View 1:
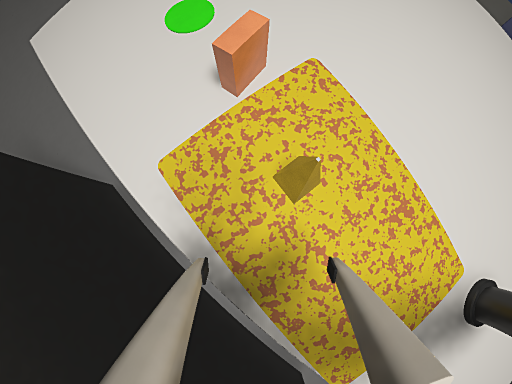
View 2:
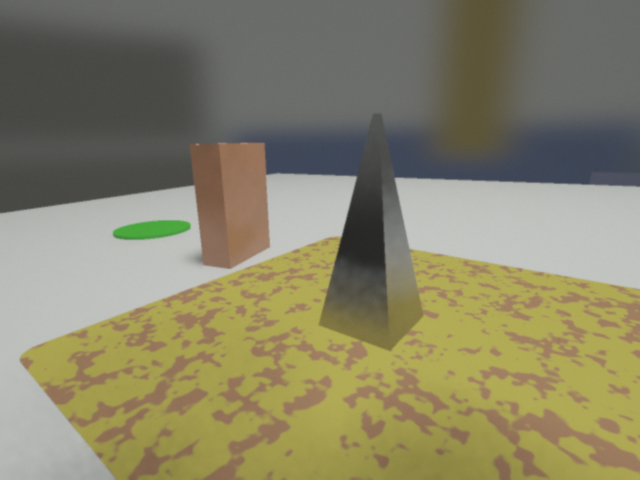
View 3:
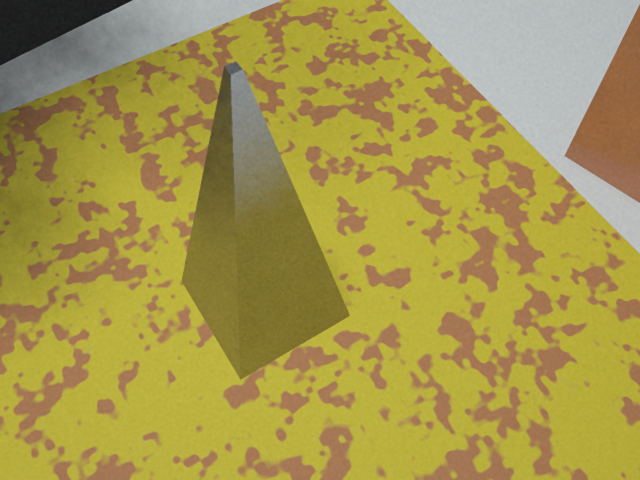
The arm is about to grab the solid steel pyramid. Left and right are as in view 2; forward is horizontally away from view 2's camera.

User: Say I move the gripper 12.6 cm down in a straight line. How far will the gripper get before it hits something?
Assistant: All the way
